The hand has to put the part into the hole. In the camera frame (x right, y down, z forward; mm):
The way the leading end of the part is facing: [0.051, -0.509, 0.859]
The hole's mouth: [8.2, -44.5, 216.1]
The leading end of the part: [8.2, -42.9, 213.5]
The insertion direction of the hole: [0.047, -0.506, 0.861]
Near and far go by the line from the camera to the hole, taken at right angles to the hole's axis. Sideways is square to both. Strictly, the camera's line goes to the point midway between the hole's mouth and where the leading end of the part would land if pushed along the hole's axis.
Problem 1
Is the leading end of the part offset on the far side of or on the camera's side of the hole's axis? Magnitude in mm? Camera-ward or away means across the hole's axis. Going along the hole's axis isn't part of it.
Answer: 0 mm

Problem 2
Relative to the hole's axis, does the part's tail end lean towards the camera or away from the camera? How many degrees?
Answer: 0.2° away

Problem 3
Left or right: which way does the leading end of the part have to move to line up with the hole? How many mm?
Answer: 0 mm
